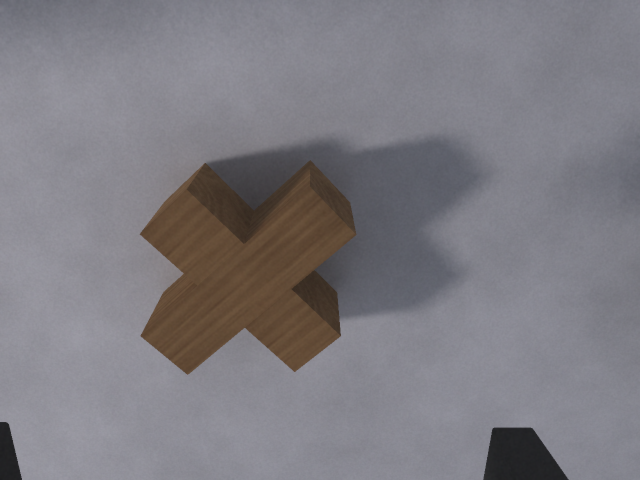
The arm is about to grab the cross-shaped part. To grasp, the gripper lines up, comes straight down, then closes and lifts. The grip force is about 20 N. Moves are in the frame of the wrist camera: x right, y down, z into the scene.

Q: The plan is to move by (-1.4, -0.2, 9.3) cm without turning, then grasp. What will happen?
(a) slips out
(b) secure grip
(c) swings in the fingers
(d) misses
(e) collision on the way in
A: a

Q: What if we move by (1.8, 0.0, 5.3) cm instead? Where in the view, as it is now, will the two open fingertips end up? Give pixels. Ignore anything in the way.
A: (177, 389) and (492, 393)

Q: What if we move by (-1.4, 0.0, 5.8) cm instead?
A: (76, 385) and (384, 389)
